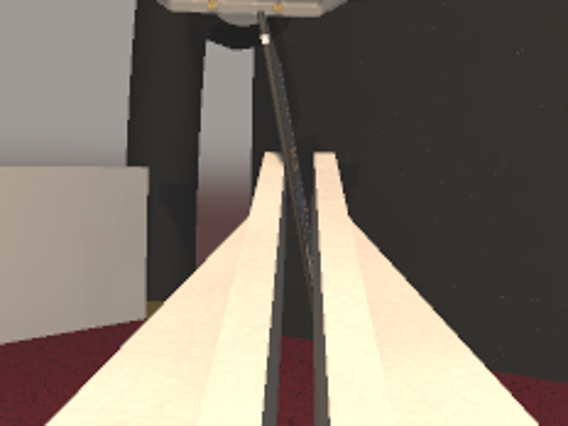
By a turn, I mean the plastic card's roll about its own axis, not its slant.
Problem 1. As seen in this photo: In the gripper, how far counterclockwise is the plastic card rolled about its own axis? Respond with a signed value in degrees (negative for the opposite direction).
11.0
